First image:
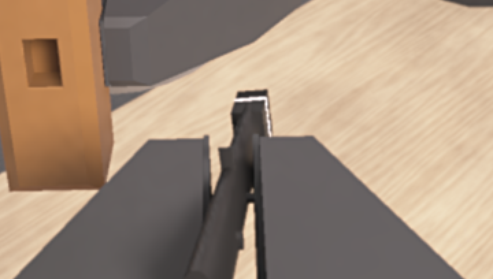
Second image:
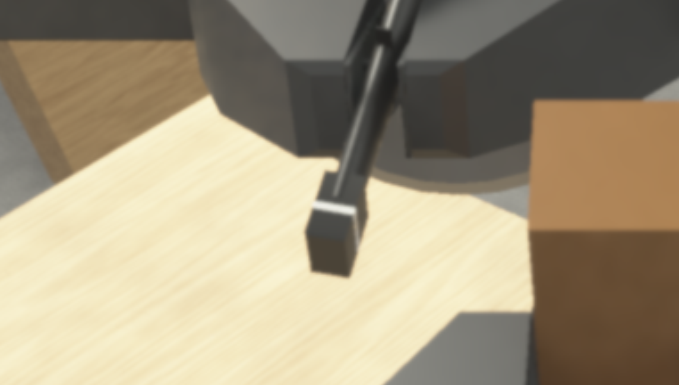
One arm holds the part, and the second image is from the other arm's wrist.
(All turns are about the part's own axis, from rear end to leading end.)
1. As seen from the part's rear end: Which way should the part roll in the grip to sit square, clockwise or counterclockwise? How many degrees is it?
clockwise, 6°
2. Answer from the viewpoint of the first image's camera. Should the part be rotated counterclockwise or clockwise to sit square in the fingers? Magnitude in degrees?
clockwise, 6°
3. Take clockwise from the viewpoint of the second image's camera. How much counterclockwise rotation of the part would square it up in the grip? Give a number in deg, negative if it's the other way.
+6
